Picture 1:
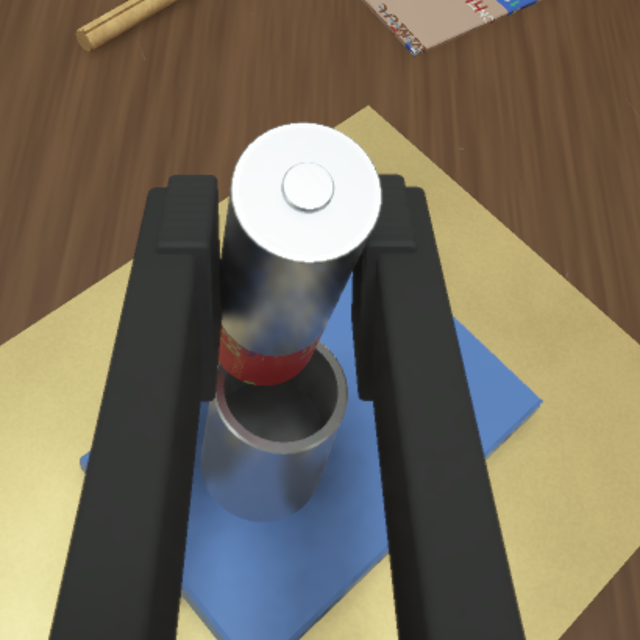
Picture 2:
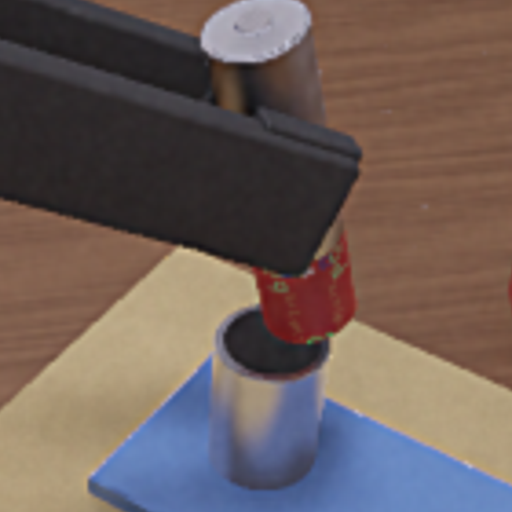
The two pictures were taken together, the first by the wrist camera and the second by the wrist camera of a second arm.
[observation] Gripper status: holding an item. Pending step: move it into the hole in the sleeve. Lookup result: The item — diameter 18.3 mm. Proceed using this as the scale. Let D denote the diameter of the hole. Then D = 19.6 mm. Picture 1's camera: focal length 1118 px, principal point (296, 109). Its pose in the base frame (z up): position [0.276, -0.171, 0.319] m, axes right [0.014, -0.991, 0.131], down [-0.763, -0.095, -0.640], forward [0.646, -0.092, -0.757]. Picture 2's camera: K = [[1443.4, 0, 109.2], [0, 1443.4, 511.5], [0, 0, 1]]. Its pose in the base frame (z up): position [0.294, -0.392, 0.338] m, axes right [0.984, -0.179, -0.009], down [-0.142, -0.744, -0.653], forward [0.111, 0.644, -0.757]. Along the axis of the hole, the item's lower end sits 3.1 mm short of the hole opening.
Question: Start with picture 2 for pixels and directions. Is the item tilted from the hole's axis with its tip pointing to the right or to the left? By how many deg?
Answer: Right, 13.2°
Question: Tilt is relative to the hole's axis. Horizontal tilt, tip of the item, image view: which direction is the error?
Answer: Right
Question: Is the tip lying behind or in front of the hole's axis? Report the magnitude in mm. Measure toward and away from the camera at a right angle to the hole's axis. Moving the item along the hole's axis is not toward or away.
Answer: Behind, 6.2 mm
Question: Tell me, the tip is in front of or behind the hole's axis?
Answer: Behind
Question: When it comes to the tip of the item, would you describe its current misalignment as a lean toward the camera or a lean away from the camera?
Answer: Away
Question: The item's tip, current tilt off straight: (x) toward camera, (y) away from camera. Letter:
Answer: y
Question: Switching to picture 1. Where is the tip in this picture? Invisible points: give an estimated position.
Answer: (263, 332)
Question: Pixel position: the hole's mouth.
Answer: (281, 387)
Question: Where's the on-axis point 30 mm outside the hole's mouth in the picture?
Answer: (305, 296)
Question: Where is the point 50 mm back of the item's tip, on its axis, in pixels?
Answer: (294, 232)
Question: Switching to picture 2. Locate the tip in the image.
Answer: (310, 311)
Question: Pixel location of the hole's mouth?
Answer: (272, 341)
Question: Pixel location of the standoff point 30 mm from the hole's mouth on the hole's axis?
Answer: (285, 218)
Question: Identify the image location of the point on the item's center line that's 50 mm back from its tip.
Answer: (269, 102)
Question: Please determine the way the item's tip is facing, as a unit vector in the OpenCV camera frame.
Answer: [0.24, 0.61, 0.75]
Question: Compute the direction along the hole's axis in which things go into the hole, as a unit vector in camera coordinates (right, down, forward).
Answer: [0.01, 0.65, 0.76]
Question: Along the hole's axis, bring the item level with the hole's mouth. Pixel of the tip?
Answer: (308, 323)
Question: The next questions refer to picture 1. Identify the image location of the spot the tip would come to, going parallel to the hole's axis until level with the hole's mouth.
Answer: (261, 341)
